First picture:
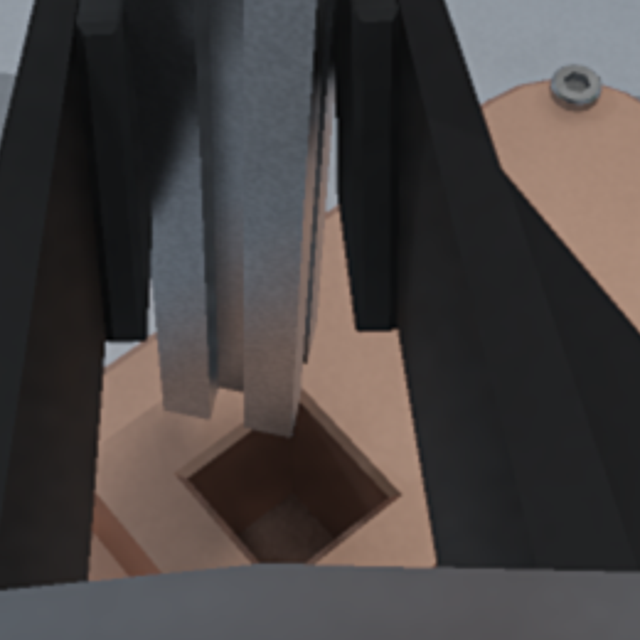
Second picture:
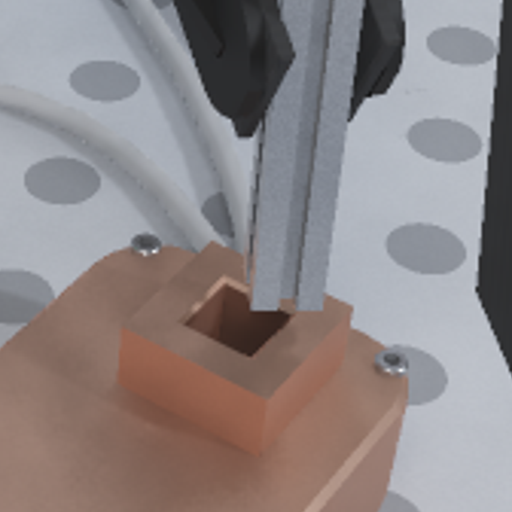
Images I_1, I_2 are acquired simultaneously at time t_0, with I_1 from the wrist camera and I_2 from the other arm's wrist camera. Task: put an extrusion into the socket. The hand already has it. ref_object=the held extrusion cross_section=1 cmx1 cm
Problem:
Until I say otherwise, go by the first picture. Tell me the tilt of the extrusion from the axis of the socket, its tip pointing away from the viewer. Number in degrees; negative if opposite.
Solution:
2
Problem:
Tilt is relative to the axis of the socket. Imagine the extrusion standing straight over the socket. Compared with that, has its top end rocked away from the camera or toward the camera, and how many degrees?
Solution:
Toward the camera, 2 degrees.
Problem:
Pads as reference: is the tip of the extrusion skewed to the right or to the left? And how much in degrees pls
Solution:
Left, 1°
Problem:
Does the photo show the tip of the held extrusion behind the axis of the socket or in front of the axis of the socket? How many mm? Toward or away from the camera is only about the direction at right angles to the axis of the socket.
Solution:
Behind, 6 mm
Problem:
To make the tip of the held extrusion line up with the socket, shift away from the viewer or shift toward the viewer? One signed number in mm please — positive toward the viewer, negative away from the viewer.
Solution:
6
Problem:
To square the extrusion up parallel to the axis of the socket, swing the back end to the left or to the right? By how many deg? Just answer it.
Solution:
Left, 1°
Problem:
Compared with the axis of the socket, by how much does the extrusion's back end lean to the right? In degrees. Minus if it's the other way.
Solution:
1
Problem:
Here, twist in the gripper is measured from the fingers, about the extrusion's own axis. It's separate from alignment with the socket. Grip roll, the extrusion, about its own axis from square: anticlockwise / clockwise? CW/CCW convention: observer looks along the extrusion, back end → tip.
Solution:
Clockwise
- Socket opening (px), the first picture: [287, 484]
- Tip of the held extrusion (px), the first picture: [241, 366]
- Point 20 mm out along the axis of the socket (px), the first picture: [290, 365]
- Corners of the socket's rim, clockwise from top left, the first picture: [186, 474], [296, 393], [389, 493], [278, 581]
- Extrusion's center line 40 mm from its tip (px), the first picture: [240, 63]
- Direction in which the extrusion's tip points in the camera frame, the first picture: [0.02, 0.54, 0.84]
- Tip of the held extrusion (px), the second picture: [282, 288]
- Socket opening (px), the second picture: [238, 316]
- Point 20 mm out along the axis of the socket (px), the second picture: [252, 211]
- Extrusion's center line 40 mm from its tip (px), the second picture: [309, 48]
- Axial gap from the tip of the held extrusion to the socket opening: 10 mm
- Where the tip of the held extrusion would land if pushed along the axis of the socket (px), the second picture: [274, 337]
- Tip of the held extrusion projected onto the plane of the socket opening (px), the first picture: [242, 421]
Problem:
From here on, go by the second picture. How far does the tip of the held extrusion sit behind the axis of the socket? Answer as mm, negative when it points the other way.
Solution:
-3
